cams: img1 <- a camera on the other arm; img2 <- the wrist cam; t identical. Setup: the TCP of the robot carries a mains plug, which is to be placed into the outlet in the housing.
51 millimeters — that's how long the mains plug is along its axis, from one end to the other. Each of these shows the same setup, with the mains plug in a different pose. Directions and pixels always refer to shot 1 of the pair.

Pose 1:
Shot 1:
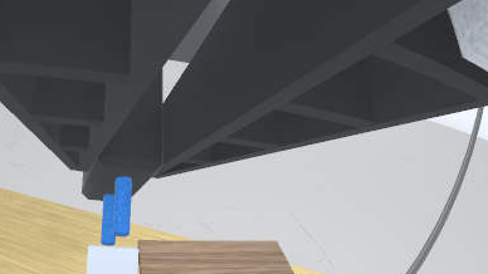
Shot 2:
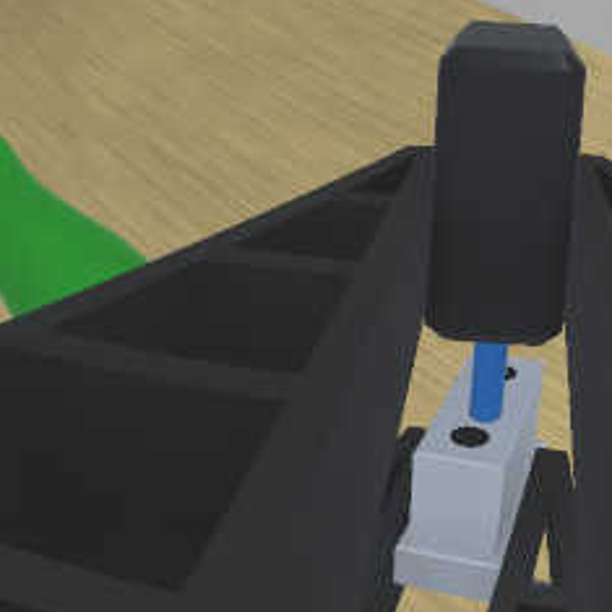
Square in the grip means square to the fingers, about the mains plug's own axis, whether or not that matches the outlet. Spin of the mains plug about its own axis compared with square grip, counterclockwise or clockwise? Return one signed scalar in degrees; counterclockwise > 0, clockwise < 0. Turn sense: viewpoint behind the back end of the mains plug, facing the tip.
0

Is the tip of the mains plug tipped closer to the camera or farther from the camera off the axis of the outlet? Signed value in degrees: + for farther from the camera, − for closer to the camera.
-2
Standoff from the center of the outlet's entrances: 3.1 mm

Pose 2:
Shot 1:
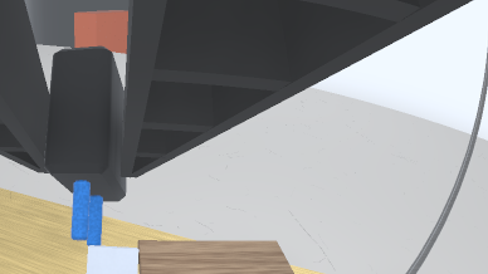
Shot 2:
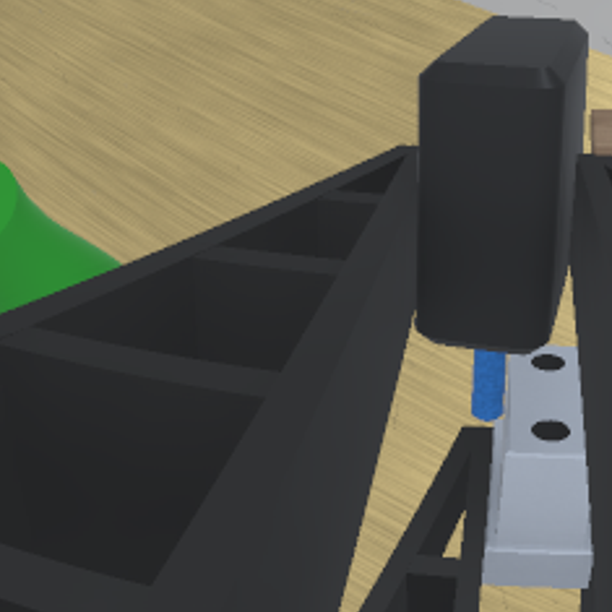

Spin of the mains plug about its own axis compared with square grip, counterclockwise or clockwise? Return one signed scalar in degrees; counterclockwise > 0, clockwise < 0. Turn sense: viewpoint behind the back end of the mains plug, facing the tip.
-9

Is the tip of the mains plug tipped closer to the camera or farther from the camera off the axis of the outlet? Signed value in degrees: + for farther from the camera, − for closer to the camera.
+1
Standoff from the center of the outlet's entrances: 1.9 mm

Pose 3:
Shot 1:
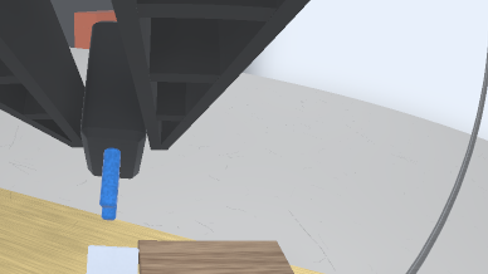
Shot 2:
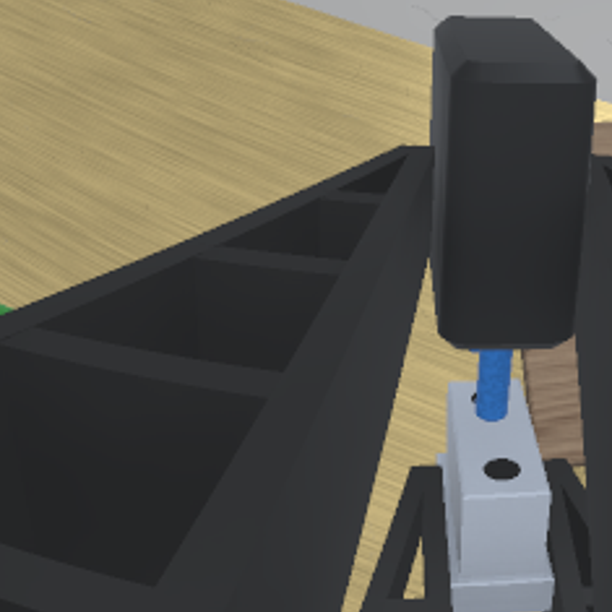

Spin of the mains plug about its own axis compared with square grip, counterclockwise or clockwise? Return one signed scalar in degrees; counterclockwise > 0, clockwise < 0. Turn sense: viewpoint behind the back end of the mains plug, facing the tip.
+8

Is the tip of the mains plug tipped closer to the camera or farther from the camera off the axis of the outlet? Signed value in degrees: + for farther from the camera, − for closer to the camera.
0
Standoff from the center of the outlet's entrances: 10.3 mm

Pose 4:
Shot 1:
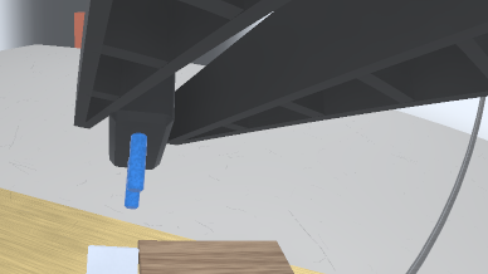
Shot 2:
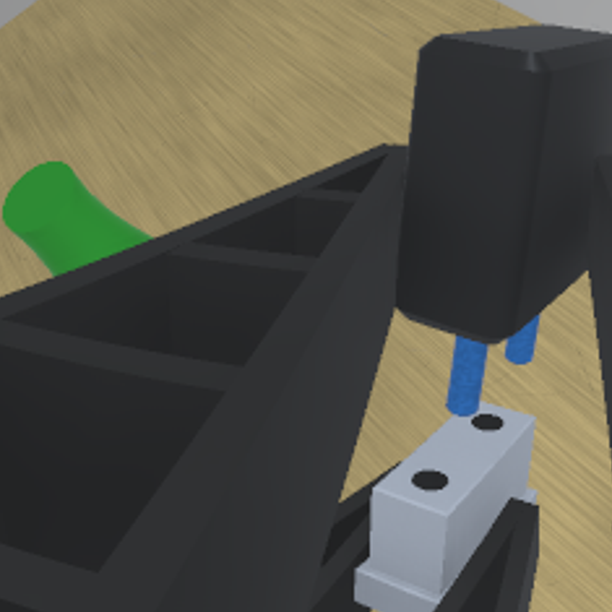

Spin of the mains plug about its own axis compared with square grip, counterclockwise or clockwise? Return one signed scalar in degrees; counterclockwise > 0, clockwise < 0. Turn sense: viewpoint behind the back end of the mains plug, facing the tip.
-23

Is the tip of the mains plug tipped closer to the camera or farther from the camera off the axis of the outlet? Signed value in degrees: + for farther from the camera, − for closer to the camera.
-3
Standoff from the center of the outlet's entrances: 14.5 mm

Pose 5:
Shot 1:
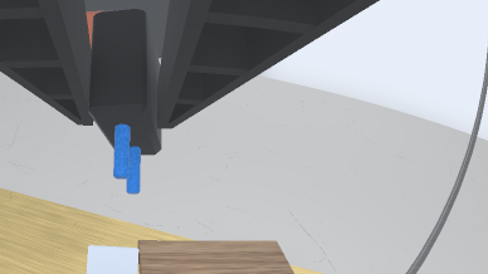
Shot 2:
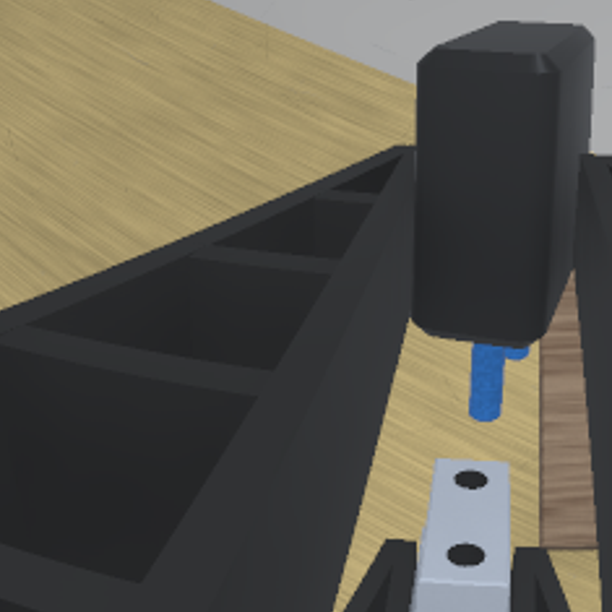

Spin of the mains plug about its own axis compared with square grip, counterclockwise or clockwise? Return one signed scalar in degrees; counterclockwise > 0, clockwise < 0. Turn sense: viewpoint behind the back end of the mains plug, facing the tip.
-11

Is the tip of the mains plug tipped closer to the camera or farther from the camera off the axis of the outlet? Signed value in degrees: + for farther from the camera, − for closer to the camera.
0
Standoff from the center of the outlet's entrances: 20.1 mm

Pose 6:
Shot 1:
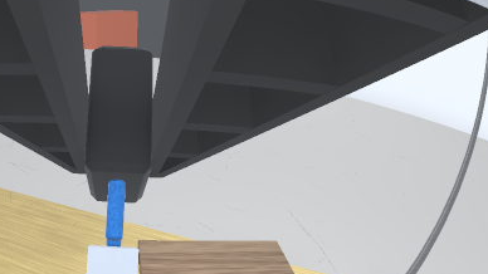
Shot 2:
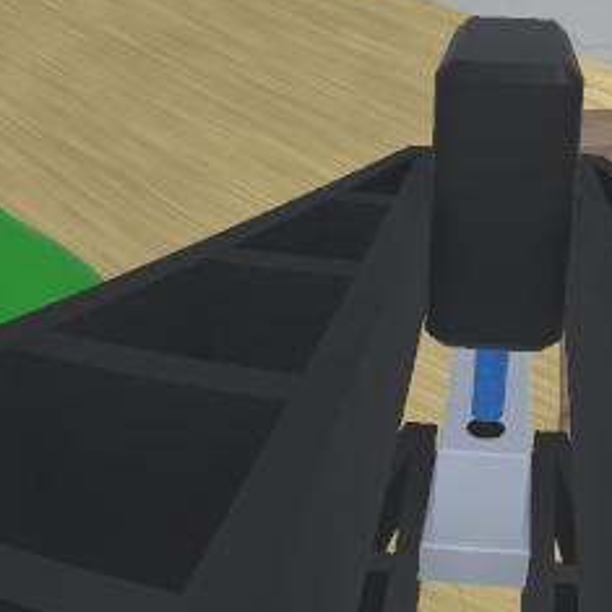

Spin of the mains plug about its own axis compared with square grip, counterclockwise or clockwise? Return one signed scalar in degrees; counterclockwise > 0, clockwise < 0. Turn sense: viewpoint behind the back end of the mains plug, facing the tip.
0

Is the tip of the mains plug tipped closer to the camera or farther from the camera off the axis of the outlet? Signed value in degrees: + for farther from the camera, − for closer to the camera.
0
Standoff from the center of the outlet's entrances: 2.2 mm
